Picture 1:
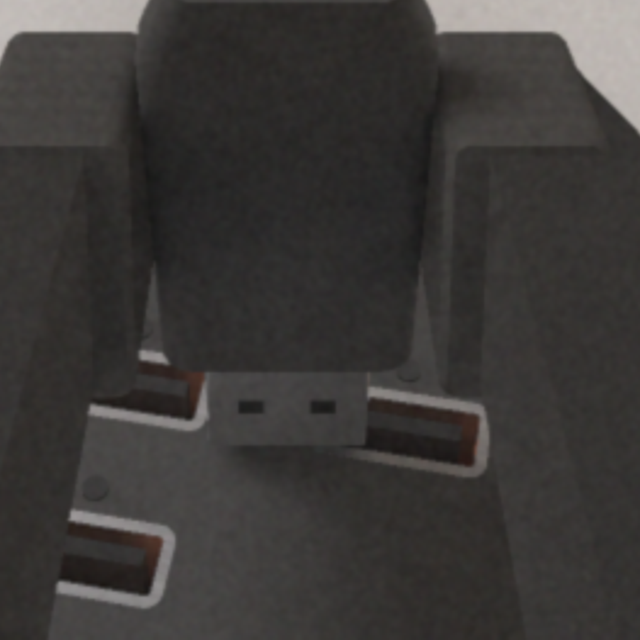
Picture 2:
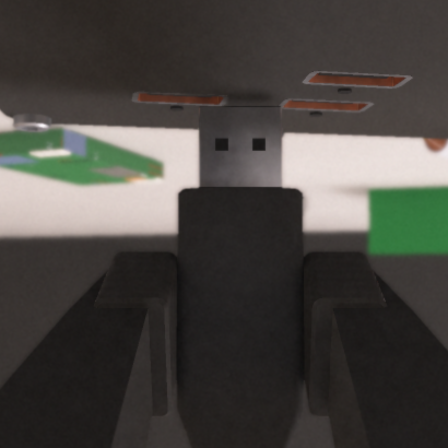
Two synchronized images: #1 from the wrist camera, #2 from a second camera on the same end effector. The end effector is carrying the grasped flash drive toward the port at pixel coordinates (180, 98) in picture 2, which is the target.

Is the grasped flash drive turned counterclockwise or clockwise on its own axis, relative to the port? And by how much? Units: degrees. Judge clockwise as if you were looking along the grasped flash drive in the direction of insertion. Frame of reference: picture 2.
counterclockwise, 10°
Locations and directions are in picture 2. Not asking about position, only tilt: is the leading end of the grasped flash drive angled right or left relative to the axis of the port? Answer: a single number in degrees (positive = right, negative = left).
0
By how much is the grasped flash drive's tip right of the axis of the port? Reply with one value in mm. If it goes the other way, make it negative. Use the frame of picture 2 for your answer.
8.8
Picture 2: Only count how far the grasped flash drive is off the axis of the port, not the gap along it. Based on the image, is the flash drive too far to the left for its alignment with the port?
No
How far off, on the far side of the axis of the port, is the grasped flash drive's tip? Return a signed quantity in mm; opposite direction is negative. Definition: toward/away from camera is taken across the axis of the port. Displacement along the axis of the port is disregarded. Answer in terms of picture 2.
-0.6
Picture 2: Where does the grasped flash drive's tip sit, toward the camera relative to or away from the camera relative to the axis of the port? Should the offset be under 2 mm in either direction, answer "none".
none
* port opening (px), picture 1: (399, 428)
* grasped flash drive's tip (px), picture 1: (287, 420)
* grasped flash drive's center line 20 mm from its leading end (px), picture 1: (287, 268)
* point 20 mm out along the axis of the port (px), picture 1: (413, 278)
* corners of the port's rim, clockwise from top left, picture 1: (327, 389), (481, 414), (474, 468), (317, 442)
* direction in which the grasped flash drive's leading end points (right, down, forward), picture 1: [0.00, 0.71, 0.71]
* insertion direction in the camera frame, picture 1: [0.00, 0.71, 0.71]
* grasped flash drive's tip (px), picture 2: (240, 109)
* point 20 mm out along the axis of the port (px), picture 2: (179, 234)
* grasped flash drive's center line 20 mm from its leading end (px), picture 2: (240, 245)
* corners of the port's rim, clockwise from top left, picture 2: (139, 92), (224, 96), (219, 104), (137, 100)
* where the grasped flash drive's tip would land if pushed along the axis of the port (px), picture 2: (240, 98)
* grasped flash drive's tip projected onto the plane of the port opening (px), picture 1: (287, 431)
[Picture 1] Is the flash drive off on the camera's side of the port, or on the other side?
the camera's side
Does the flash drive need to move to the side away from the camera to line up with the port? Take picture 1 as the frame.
Yes
